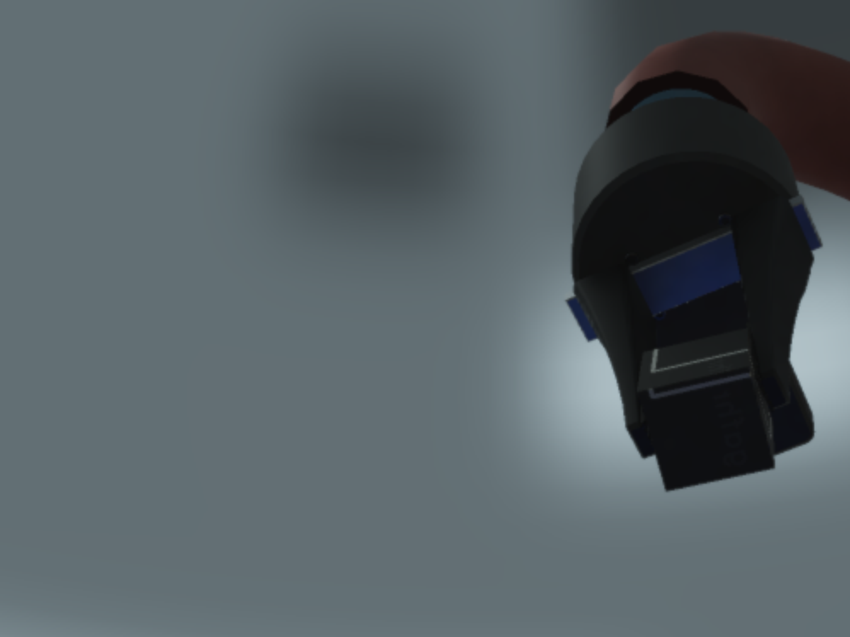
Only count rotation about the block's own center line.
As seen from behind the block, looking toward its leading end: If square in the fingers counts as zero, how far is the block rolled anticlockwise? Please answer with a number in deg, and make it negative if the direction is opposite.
9
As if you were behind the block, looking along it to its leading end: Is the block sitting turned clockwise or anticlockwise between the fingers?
anticlockwise
